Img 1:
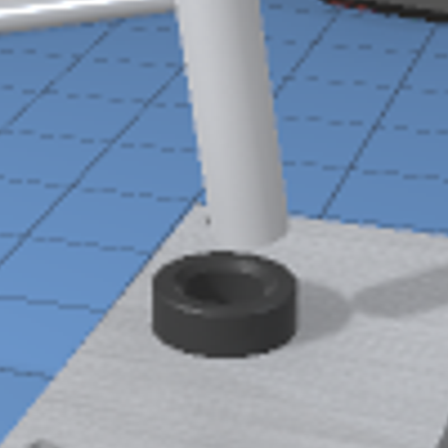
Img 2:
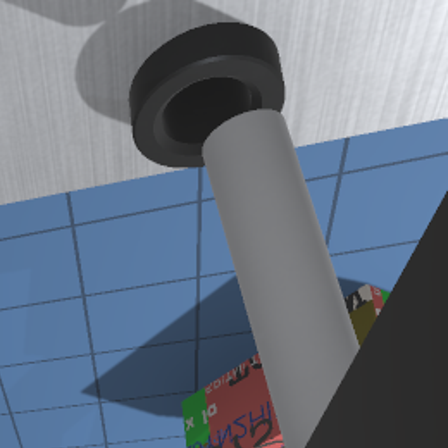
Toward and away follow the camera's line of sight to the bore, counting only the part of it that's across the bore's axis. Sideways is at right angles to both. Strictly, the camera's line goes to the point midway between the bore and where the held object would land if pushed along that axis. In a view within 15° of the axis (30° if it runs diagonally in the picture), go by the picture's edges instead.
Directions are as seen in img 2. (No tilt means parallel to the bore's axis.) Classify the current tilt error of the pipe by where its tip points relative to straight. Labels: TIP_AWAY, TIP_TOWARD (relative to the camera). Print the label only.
TIP_TOWARD
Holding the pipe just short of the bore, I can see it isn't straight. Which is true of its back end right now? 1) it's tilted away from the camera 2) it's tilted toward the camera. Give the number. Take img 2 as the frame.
1
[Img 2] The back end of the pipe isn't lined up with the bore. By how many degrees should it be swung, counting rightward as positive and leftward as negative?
-6°
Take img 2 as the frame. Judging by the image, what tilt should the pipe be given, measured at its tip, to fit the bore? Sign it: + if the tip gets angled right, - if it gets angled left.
6°
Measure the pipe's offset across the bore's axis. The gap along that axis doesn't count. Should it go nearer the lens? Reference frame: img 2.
No
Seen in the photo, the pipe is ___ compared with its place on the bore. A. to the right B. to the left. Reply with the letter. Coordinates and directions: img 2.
A
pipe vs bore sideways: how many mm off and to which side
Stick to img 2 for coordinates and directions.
4 mm, right
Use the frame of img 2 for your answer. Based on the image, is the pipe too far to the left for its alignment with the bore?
No
